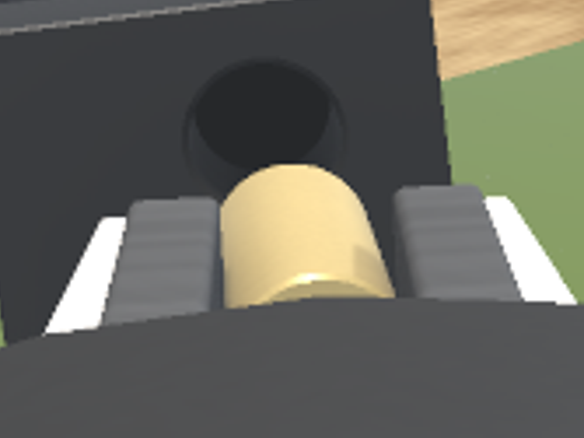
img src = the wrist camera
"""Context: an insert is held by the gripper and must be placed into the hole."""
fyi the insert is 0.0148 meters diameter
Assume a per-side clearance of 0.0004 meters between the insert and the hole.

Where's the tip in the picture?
(291, 238)

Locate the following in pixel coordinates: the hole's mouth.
(265, 140)

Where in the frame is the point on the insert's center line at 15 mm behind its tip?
(305, 294)

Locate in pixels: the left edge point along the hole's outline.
(188, 141)

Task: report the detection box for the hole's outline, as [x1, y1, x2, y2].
[188, 64, 341, 215]

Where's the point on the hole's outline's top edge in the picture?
(263, 64)

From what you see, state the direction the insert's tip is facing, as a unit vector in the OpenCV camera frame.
[-0.16, -0.35, 0.92]

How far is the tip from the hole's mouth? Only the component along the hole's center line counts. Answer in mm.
Unclear from nearly end-on: roughly 0 to 24 mm. A look from the side would settle it.

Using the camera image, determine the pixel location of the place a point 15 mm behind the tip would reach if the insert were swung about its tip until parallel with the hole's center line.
(296, 275)

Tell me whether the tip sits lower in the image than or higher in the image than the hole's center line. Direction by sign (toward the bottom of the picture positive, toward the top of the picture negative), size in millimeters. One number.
6.2

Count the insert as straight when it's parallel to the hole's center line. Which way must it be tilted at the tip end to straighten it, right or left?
right

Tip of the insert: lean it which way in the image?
Right

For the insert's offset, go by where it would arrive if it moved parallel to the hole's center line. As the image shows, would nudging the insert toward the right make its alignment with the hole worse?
Yes

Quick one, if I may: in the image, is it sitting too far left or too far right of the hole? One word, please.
right

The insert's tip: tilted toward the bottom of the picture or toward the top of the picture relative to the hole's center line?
Up

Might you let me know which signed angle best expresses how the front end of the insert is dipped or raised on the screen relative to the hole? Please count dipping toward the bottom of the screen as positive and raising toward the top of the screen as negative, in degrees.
-6.6°
